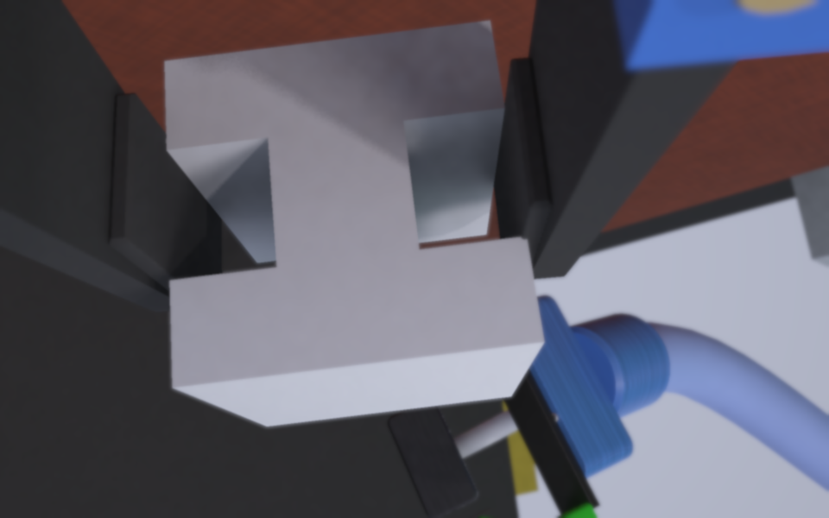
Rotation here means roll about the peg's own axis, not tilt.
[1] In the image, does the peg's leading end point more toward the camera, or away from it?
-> away

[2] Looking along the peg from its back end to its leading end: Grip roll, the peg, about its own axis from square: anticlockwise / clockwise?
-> anticlockwise
